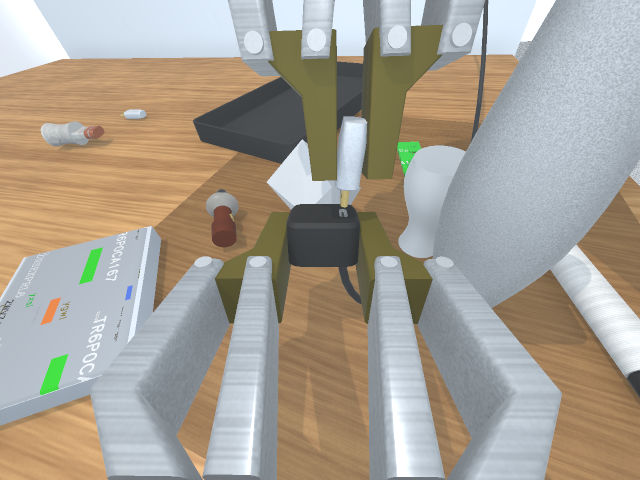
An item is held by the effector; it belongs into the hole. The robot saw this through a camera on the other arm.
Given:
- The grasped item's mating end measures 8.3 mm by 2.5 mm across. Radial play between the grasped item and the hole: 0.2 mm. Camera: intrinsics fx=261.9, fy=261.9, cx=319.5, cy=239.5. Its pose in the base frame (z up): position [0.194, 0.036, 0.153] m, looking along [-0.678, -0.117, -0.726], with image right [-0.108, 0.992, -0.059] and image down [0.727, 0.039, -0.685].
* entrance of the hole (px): (343, 212)
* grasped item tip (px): (343, 202)
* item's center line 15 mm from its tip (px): (349, 160)
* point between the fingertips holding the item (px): (349, 174)
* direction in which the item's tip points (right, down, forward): [-0.08, 0.82, 0.57]
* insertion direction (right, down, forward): [0.00, 0.90, 0.43]
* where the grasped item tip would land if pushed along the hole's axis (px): (343, 212)
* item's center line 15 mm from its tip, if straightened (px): (344, 158)
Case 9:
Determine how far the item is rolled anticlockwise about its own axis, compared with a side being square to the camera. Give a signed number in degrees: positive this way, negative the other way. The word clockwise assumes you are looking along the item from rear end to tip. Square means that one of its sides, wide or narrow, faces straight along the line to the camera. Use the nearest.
+7
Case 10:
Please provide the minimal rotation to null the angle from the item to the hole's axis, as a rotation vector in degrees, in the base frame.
[5, -9, 2]
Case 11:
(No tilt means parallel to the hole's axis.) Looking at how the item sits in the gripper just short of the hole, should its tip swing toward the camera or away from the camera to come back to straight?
Its tip should swing 9° toward the camera.
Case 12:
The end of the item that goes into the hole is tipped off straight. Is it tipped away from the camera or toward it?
away
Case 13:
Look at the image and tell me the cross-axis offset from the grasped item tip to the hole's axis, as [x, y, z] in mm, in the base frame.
[0.0, 0.1, 0.0]
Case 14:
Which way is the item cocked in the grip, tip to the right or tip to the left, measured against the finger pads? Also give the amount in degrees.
6° left
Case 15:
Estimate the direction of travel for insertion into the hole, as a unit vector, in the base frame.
[0.36, -0.01, -0.93]
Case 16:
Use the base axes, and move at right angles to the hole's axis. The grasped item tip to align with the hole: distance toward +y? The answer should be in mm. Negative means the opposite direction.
+0.1
